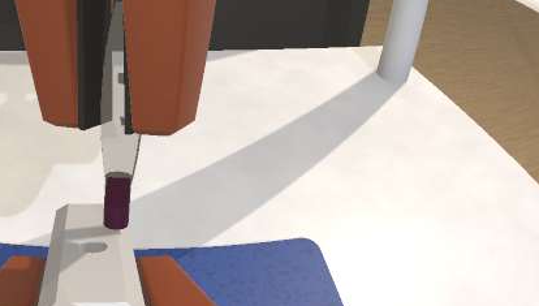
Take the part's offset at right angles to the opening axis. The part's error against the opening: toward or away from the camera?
Away
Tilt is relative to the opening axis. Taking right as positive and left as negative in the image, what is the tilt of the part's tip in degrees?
-2°
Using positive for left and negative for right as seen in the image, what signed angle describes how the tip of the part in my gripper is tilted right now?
2°
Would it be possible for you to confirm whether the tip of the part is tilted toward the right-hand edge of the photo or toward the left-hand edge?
It is tilted toward the left-hand edge.
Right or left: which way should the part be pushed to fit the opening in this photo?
It should be pushed to the left.
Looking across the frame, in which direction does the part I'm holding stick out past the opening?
To the right.
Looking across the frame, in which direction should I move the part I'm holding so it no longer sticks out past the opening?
To the left.
